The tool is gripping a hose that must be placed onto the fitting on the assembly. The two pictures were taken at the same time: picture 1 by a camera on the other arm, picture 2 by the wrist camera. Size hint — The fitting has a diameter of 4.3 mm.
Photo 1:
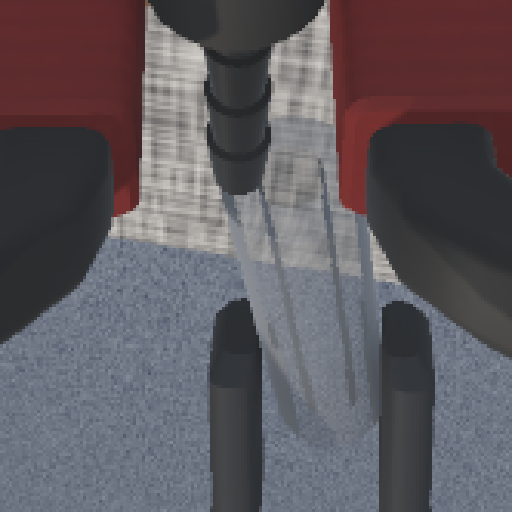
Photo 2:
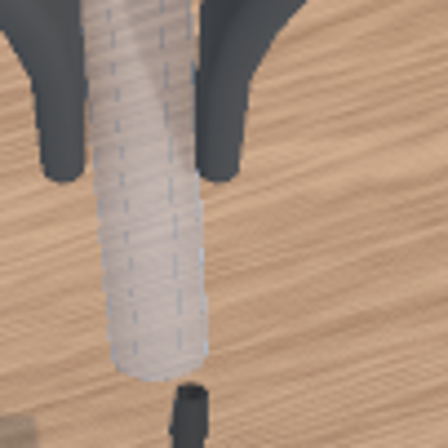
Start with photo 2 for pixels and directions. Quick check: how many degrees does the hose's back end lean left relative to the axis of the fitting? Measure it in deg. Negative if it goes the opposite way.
6
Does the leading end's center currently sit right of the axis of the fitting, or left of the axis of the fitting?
Left
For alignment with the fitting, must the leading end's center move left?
No
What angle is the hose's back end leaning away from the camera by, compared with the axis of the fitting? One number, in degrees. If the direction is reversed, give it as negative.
2
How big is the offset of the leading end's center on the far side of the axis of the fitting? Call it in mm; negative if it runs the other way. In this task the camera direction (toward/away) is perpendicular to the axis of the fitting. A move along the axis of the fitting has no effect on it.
1.6
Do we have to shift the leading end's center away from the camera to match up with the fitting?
No
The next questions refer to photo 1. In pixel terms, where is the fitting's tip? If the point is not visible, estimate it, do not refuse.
(238, 173)
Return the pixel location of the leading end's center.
(290, 176)
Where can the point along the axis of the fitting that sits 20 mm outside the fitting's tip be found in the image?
(240, 303)
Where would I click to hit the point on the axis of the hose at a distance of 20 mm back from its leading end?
(312, 294)
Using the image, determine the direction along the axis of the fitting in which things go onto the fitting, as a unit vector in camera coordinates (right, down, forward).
[-0.06, -0.52, -0.85]
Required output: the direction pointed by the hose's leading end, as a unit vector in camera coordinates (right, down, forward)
[-0.16, -0.49, -0.86]
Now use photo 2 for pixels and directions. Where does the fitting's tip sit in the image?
(191, 392)
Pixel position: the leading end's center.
(159, 355)
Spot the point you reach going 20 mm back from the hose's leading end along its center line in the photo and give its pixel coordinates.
(147, 181)
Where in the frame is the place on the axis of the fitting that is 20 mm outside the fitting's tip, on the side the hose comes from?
(204, 226)
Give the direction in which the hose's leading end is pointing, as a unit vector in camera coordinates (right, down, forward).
[0.08, 0.81, 0.58]
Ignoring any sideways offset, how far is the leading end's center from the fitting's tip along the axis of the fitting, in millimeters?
3.3 mm
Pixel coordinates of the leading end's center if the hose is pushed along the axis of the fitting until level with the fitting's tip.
(157, 380)
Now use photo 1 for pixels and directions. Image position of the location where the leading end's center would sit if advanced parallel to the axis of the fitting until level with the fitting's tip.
(291, 152)
